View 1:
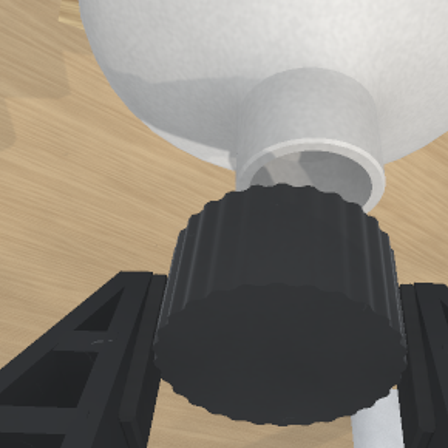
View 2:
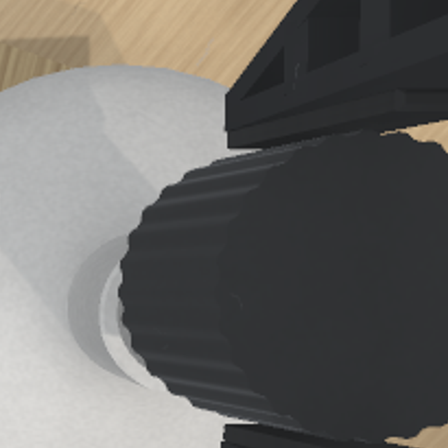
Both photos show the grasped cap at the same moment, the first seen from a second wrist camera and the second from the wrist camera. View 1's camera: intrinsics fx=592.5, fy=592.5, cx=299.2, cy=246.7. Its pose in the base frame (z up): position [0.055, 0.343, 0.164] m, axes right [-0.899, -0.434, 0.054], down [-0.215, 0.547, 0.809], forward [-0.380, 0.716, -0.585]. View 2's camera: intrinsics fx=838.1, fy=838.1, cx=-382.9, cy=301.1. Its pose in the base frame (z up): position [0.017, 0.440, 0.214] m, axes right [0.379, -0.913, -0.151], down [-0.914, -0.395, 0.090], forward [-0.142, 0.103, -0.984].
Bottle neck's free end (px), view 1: (310, 191)
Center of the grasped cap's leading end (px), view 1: (284, 267)
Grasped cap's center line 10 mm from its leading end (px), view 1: (281, 339)
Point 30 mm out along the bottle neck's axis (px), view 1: (320, 435)
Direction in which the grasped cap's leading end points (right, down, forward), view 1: [0.01, -0.71, 0.70]
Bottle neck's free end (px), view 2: (195, 313)
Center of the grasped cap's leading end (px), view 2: (249, 287)
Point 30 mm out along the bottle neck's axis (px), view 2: (381, 344)
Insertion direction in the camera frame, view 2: [0.22, -0.06, 0.97]
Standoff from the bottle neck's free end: 1.1 cm
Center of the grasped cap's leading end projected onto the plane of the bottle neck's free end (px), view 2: (196, 282)
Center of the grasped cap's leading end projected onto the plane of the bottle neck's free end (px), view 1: (283, 191)
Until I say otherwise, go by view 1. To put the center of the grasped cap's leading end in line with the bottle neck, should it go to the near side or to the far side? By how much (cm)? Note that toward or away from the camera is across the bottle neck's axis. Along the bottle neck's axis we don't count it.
0.0 cm
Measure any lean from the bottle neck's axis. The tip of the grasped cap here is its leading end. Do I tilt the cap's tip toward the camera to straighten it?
Yes.
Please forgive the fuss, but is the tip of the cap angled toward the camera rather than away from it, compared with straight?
No
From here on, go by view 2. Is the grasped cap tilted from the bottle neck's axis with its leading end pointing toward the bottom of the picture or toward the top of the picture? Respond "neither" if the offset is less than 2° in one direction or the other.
Down
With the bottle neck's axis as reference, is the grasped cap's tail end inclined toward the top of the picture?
Yes
